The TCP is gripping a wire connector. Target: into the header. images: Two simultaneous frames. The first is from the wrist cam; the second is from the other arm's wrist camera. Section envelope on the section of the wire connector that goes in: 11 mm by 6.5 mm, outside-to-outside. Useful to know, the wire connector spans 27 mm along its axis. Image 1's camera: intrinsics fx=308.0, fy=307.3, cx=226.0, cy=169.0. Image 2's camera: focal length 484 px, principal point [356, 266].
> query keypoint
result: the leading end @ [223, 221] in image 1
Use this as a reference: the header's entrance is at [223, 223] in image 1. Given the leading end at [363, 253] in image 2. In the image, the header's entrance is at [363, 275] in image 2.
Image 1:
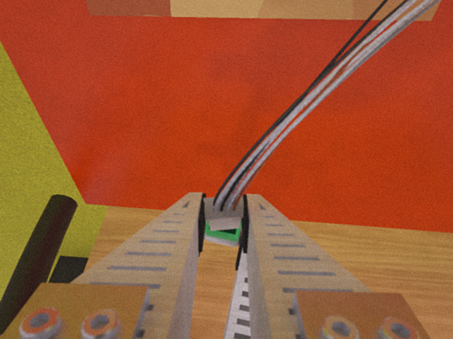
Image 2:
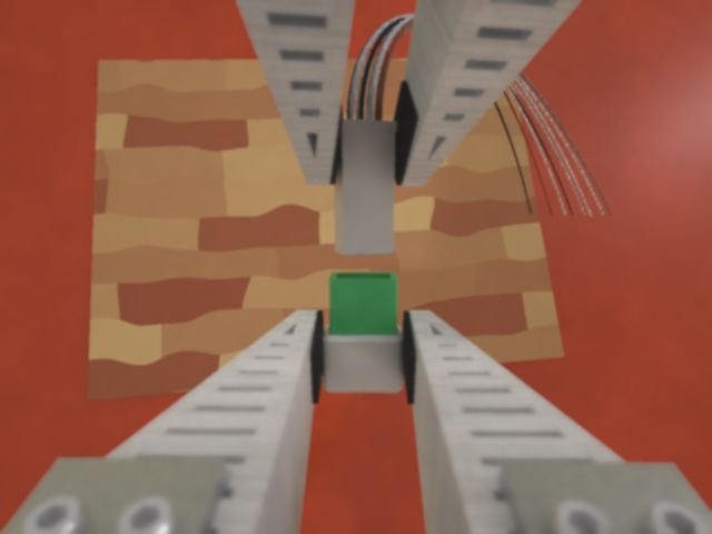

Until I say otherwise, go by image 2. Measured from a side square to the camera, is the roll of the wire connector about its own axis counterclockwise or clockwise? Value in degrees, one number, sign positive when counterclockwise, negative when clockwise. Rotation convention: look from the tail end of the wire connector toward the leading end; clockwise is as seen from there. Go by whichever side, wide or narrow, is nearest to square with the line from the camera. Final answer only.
18
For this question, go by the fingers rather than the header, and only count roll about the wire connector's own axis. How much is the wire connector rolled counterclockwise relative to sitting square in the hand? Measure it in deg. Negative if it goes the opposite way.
7
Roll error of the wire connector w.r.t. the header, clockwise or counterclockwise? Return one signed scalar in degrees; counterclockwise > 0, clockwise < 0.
18
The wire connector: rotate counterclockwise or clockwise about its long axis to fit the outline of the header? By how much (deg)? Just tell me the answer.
clockwise, 18°
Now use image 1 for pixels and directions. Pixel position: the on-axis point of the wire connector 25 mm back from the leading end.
[224, 208]
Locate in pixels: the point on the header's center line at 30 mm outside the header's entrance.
[223, 208]
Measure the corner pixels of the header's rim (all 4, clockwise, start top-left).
[212, 212], [238, 218], [235, 234], [208, 228]
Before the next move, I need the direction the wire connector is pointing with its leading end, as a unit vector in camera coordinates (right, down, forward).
[-0.01, 0.33, 0.94]
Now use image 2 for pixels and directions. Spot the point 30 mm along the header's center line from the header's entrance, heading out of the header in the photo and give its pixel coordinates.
[363, 130]
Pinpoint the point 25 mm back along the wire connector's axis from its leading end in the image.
[364, 132]
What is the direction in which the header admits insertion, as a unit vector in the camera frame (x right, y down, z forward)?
[0.00, 0.99, 0.15]
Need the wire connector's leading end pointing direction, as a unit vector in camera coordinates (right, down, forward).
[0.00, 0.99, 0.15]
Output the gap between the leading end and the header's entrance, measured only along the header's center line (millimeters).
4.7 mm
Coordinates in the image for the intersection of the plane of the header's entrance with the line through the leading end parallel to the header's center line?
[363, 275]
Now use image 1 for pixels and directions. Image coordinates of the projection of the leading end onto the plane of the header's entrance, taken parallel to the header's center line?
[223, 223]
